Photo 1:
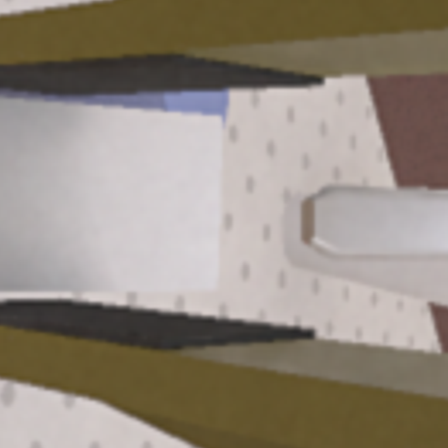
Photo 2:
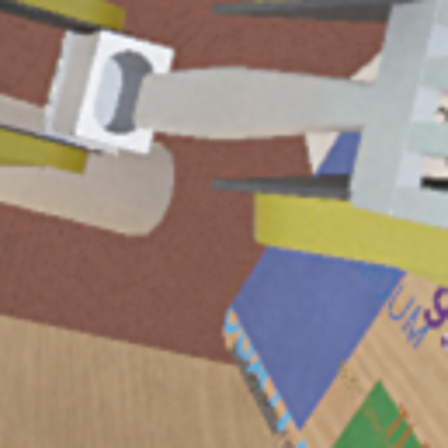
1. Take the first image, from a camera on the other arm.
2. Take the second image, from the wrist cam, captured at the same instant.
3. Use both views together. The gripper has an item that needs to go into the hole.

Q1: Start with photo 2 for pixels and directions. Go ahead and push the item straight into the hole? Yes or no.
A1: Yes. It's lined up and straight, so guide it straight in.
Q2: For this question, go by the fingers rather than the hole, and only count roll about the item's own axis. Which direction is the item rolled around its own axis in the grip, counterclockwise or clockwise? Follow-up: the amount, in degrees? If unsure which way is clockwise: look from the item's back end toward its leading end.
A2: clockwise, 14°
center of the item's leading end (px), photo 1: [307, 220]
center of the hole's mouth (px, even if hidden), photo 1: [175, 201]
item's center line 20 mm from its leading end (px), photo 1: [410, 224]
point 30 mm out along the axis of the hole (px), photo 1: [346, 208]
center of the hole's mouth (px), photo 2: [124, 92]
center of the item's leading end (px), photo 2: [143, 101]
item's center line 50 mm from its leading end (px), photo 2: [218, 103]
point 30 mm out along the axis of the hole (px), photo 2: [158, 91]
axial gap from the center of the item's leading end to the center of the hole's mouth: 22 mm
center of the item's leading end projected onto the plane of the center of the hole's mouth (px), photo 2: [120, 101]
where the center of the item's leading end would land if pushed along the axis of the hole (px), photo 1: [177, 216]
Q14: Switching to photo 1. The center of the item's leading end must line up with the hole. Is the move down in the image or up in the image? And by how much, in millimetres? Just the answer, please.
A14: up, 2 mm
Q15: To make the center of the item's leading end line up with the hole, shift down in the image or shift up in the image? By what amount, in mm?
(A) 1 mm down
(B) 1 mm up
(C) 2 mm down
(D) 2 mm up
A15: D
